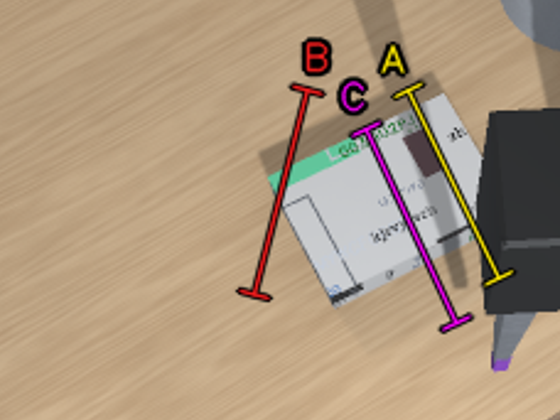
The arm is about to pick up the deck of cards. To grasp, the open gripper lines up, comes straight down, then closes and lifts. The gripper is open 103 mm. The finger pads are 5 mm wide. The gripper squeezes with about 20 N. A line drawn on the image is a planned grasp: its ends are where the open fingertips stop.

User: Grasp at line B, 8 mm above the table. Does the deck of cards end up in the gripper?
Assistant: No
